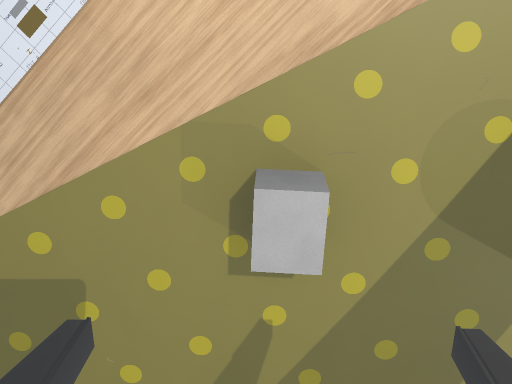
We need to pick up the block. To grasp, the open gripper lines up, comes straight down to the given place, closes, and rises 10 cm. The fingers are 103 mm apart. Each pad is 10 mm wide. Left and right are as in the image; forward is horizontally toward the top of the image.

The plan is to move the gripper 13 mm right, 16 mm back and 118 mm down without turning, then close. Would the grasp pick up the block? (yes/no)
yes

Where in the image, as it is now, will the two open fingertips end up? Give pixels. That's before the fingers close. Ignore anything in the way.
(200, 223) and (395, 226)

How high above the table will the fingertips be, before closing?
20 mm
